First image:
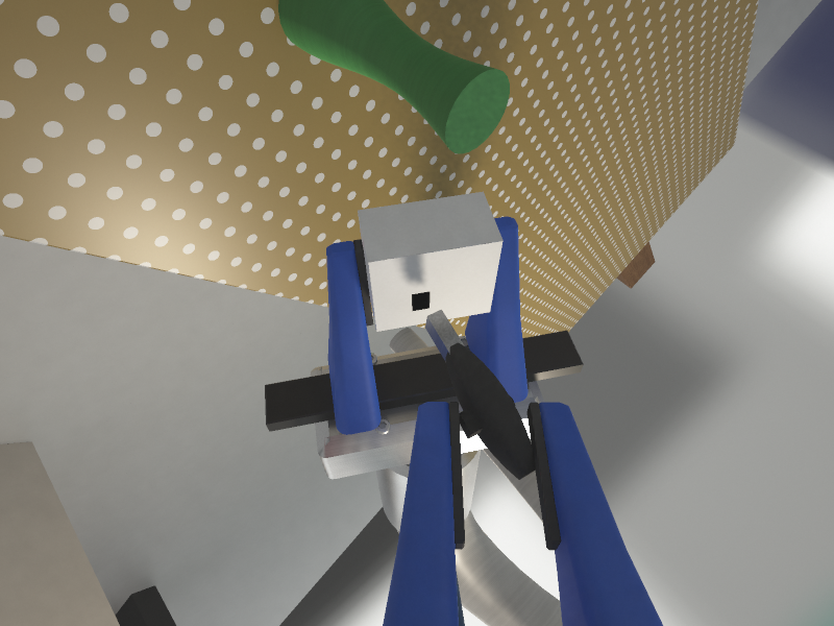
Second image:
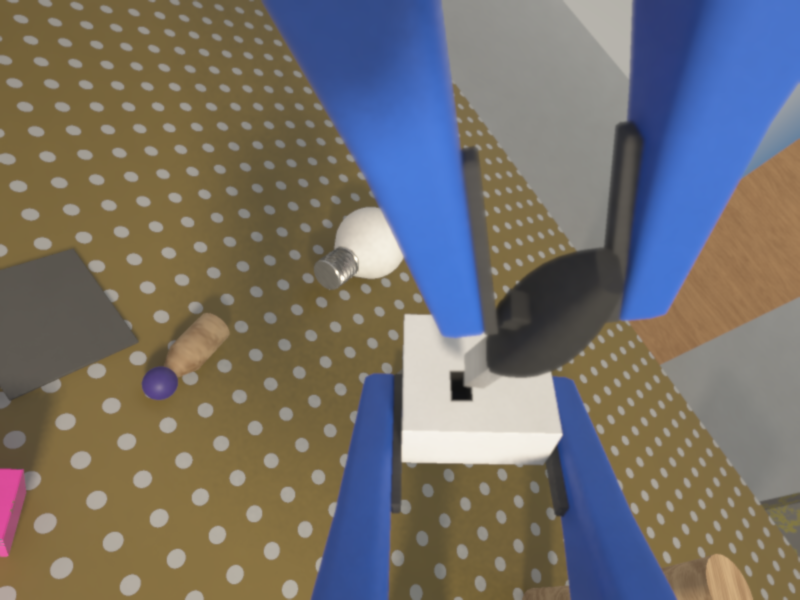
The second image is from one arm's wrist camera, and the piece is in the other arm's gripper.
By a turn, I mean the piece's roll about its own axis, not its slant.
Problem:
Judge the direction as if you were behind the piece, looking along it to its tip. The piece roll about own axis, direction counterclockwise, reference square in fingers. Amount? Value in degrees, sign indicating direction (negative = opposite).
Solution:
-4.8
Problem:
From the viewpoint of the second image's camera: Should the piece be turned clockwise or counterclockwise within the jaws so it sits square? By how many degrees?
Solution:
counterclockwise, 4.8°
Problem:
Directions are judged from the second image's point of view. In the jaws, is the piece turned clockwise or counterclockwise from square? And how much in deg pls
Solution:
clockwise, 4.8°
